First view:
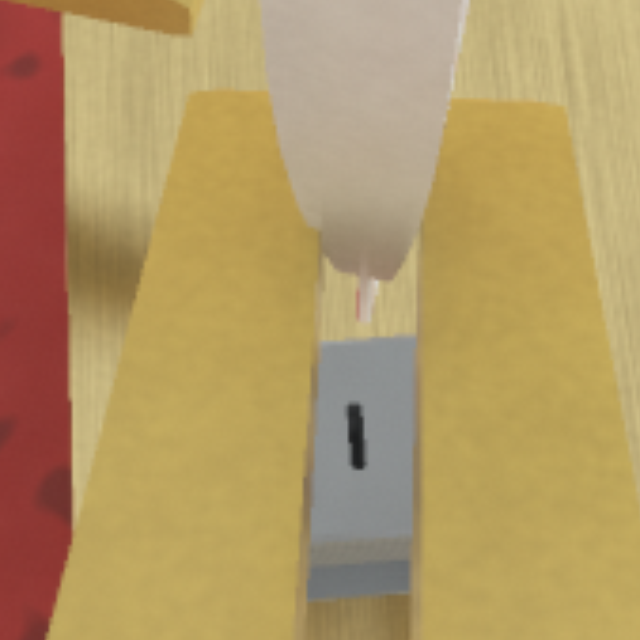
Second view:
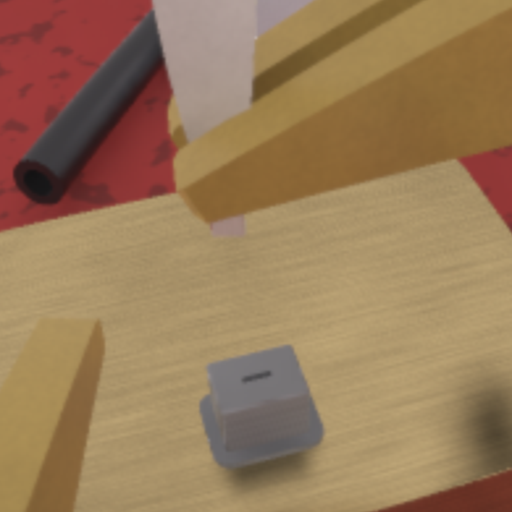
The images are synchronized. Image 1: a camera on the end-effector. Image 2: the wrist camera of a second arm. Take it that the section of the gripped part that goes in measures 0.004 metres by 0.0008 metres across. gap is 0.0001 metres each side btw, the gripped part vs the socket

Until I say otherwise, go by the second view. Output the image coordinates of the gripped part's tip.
(228, 234)

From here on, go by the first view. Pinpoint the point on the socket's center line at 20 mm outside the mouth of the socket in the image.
(359, 355)

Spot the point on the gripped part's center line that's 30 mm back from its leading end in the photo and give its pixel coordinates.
(381, 55)

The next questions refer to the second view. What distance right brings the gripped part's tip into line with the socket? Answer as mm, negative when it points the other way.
1.9

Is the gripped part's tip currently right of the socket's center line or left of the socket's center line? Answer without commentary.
Left

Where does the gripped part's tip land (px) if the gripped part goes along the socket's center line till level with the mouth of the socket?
(243, 376)

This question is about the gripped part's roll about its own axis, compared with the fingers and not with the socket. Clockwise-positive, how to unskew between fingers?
-10°

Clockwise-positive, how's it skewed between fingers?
+10°

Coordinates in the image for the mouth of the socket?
(256, 376)

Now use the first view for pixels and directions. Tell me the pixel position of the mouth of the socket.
(356, 435)

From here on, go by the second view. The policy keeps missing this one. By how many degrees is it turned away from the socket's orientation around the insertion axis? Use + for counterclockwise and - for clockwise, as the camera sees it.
-16°

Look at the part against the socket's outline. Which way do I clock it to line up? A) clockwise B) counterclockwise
B

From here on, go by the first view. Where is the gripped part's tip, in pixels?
(370, 286)

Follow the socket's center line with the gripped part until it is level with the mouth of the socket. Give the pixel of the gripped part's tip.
(364, 406)
